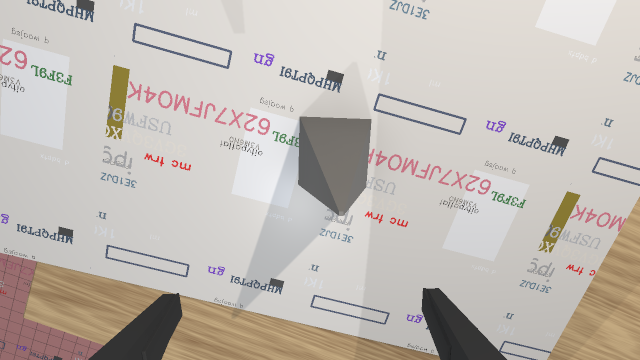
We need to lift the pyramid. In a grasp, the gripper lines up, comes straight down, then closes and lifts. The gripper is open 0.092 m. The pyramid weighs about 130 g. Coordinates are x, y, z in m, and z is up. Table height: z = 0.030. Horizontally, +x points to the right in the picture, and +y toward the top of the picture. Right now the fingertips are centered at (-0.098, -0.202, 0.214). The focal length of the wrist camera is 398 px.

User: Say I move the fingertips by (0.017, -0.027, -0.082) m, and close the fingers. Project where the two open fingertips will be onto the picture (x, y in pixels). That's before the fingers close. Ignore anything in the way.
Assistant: (260, 258) and (413, 255)

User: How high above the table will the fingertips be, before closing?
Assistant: 0.101 m

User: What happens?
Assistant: The fingers miss it, and close on air.

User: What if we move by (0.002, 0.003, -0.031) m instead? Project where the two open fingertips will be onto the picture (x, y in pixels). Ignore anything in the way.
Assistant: (206, 256) and (409, 252)

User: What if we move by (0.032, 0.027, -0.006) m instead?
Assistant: (264, 232) and (510, 226)

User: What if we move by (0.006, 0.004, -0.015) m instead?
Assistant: (205, 274) and (428, 269)

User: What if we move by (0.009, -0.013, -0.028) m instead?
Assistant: (223, 290) and (424, 285)
